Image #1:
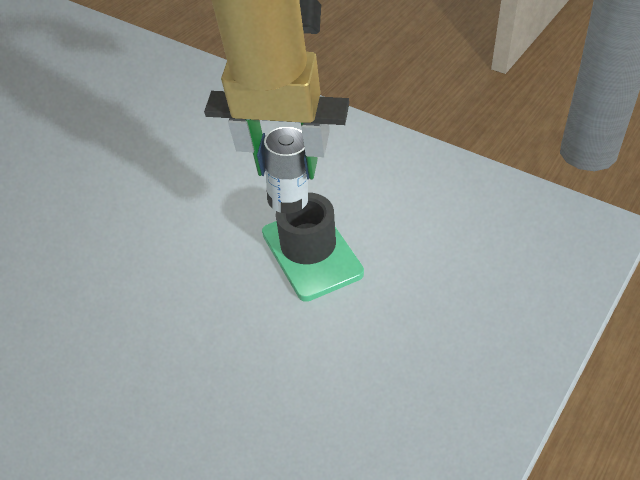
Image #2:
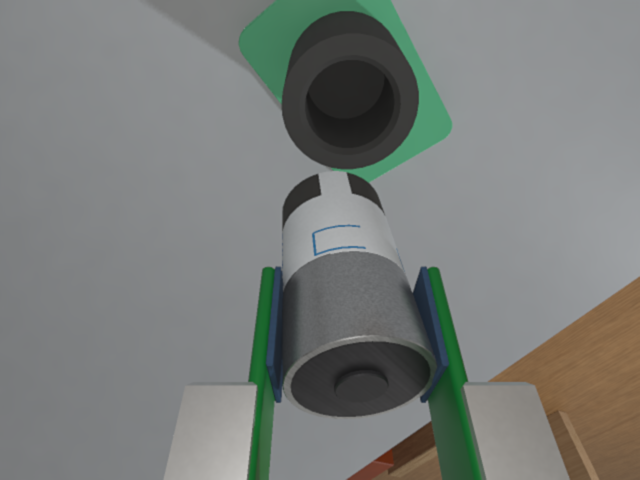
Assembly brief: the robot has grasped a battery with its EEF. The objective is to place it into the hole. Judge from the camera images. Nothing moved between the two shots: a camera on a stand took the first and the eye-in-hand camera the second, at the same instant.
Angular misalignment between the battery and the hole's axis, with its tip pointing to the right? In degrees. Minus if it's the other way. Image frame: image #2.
-4
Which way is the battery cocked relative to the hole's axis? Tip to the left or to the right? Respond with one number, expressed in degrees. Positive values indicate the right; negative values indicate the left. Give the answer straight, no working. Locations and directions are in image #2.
-4
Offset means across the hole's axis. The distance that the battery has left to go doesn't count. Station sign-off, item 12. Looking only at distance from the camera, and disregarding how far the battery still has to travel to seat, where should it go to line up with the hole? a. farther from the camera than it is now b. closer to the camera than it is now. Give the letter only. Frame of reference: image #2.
b
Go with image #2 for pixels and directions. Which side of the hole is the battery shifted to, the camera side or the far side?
The far side, 20 mm.
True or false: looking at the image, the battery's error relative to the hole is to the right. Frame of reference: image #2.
False
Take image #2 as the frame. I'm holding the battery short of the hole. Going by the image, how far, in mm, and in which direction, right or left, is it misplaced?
10 mm, left
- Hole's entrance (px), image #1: (304, 212)
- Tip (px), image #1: (287, 198)
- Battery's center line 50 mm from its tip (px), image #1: (286, 152)
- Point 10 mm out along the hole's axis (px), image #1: (303, 204)
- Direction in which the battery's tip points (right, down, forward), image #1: [-0.02, 0.66, 0.75]
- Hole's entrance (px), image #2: (349, 109)
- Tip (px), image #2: (331, 214)
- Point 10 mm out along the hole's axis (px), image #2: (351, 120)
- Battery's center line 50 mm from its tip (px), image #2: (353, 340)
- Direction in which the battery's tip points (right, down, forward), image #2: [-0.08, -0.64, 0.76]
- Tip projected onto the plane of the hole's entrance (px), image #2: (329, 160)
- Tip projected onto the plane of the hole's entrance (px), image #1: (291, 229)
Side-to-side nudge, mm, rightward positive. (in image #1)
13 mm
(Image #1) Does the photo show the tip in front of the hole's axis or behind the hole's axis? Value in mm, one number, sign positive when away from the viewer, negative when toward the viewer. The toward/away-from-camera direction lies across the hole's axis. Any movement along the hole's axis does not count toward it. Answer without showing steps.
-18
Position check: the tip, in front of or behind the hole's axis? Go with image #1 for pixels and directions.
In front
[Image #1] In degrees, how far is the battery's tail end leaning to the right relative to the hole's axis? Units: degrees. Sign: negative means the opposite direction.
4
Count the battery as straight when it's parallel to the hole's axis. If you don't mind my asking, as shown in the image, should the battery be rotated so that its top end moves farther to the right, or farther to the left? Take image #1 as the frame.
Its top end should move 4° farther to the left.
